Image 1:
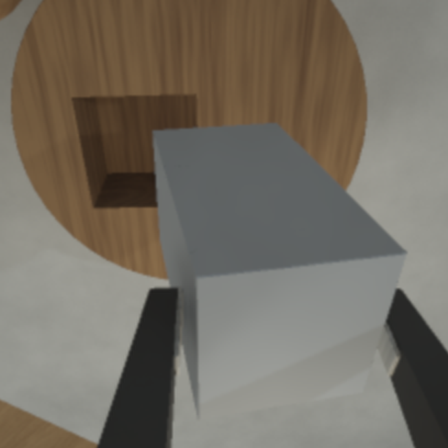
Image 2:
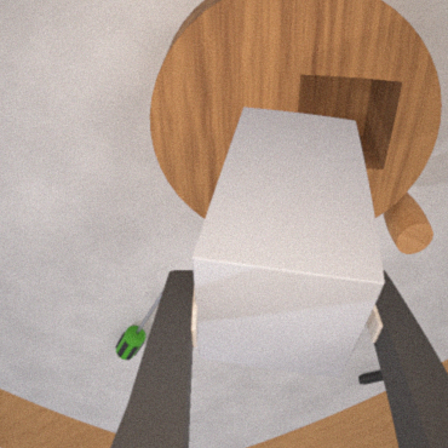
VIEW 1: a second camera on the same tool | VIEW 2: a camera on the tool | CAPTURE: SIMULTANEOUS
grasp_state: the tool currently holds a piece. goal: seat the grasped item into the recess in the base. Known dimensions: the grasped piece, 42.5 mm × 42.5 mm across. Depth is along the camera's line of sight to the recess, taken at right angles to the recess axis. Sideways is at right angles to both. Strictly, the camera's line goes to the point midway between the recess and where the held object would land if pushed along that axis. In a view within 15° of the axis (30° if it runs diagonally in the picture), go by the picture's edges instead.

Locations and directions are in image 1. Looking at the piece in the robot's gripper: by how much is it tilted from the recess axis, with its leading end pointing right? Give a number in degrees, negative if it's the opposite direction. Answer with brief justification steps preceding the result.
Leading end at (214,184)
50 mm back along its center line: (252,262)
If it were straight, that would be at (218,265)
The difference has a component of 33.6 px right
At about 3.61 px/mm, that's 33.6 / 3.61 = 9.3 mm
Its rear end leans asin(9.3 / 50) = 11° that way, so its leading end points left
Answer: -11
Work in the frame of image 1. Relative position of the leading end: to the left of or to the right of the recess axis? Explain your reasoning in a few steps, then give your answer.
Leading end at (214,184), recess at (140,155)
Gap along the axis ≈ 32.0 mm
Pushed straight in, it lands at (213,151)
Its miss has a component of 71.6 px right
Scale that way ≈ 2.38 px/mm
Offset = 71.6 / 2.38 = 30.1 mm
Answer: right
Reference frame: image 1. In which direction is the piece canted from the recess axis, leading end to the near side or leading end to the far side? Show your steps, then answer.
Leading end at (214,184)
50 mm back along its center line: (252,262)
If it were straight, that would be at (218,265)
The difference has a component of 5.8 px to the near side
At about 3.02 px/mm, that's 5.8 / 3.02 = 1.9 mm
Its rear end leans asin(1.9 / 50) = 2° that way, so its leading end points to the far side
Answer: far side
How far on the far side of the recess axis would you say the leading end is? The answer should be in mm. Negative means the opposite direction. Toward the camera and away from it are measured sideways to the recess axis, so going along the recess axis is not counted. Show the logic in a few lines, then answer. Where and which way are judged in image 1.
Image 1: leading end at (214,184), recess at (140,155)
Image 2: leading end at (294,160), recess at (346,125)
Let g be the gap along the axis, d the offset away from image 1's camera, and s the offset to the right in image 1
s ≈ 30.1 mm
In image 1 it looks 1.3 mm out along the axis: 0.4 g + 0.9 d - 0.18 s = 1.3
In image 2 it looks 1.5 mm out along the axis: 0.51 g - 0.59 d - 0.63 s = 1.5
Solving: g = 32.2 mm, d = -6.8 mm
Answer: -6.8
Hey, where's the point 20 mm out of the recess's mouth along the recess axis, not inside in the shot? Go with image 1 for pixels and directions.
(134,175)
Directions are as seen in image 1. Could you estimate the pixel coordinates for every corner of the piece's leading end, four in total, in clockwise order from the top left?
(152,130), (276,122), (266,229), (160,240)
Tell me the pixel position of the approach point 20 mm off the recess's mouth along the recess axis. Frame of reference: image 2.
(358,145)
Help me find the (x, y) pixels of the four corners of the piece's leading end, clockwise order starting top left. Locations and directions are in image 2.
(243,106), (355,120), (336,208), (240,196)
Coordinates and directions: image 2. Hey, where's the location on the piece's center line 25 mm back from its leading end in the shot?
(291,196)
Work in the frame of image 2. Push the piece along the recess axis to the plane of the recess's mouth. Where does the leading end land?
(283,125)
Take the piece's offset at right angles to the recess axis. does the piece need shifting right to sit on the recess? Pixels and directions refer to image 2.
yes
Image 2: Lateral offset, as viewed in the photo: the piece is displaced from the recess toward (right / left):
Left
